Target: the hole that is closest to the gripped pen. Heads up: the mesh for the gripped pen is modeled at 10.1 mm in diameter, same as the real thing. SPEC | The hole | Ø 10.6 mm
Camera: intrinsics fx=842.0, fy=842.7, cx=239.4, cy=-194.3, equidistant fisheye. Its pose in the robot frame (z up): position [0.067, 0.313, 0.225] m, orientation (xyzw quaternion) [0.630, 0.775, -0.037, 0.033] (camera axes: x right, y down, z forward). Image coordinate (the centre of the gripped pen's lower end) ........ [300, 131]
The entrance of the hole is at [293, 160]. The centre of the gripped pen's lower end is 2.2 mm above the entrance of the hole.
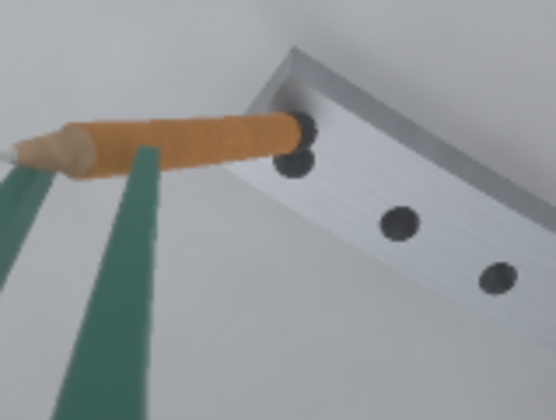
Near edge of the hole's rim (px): [295, 141]
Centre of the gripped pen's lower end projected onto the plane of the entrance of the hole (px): [301, 127]
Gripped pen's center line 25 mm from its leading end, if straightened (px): [297, 171]
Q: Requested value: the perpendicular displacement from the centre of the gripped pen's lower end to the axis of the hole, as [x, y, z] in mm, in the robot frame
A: [9.1, 0.2, 0.0]
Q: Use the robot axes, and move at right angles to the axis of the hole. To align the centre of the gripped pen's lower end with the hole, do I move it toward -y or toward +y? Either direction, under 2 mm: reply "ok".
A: ok
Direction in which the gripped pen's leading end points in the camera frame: [0.53, 0.27, 0.81]
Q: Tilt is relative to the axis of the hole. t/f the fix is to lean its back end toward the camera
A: false
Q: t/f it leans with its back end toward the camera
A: true
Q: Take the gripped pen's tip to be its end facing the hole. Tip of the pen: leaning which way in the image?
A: Right
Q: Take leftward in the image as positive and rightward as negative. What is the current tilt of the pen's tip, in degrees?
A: -27°
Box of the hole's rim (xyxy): [272, 141, 315, 179]
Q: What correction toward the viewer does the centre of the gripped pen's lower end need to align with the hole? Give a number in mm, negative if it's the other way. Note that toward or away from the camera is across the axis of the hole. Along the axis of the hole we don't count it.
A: -9.0
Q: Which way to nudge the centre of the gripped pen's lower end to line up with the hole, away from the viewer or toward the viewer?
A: Away
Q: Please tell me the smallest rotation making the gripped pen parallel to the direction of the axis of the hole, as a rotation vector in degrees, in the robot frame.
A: [-29, 10, 0]
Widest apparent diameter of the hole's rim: 42 px
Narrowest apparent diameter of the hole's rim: 38 px
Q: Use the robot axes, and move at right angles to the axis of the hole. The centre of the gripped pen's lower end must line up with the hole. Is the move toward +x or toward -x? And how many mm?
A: +x, 9.1 mm
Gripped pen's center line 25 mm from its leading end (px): [247, 137]
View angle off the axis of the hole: 23°
